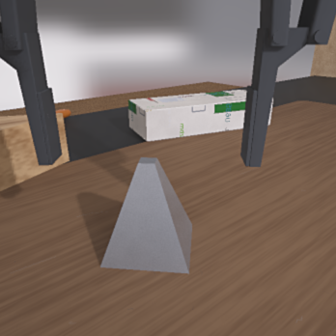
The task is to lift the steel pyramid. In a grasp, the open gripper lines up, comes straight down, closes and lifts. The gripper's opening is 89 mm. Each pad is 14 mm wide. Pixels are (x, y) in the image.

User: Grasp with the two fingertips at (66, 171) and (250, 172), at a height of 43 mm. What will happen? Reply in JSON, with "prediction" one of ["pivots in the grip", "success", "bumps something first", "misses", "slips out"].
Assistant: {"prediction": "success"}
